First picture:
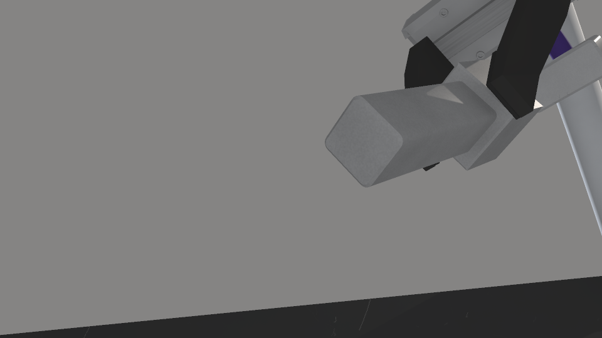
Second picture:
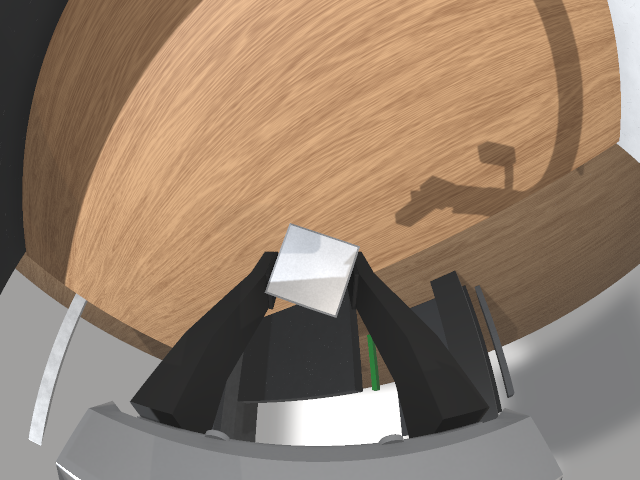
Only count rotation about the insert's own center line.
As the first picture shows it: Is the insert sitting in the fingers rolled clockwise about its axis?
no
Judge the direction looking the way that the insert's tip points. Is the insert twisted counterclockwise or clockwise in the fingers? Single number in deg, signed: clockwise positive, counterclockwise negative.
+19
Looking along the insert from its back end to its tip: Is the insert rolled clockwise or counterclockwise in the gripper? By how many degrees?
19° clockwise
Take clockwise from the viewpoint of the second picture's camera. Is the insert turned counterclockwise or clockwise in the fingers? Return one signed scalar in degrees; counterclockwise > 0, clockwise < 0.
-19
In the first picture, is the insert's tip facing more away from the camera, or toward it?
toward
